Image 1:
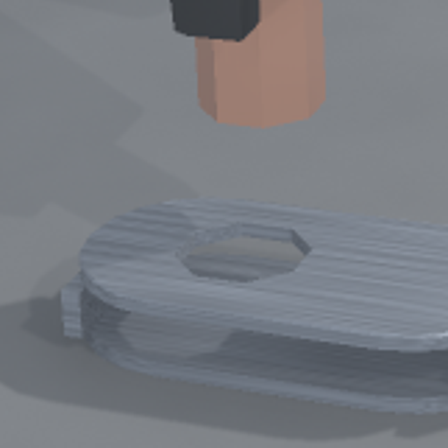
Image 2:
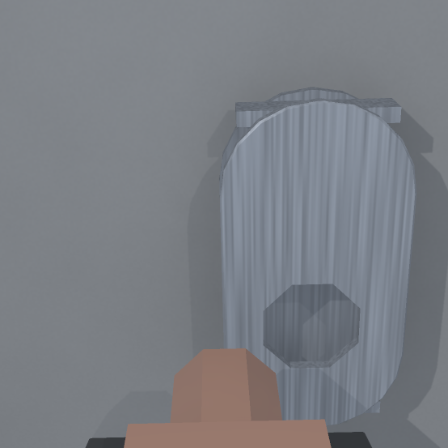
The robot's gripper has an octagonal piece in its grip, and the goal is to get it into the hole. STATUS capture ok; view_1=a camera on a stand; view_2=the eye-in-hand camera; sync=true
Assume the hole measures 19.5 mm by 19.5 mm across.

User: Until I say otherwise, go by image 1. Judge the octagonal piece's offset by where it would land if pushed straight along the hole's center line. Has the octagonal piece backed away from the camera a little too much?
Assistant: Yes
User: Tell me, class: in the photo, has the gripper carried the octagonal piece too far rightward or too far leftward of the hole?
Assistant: It has carried it too far rightward.
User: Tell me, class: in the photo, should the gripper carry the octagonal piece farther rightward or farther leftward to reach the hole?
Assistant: It should carry it farther leftward.
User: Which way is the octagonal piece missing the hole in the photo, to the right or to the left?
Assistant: It's missing it to the right.
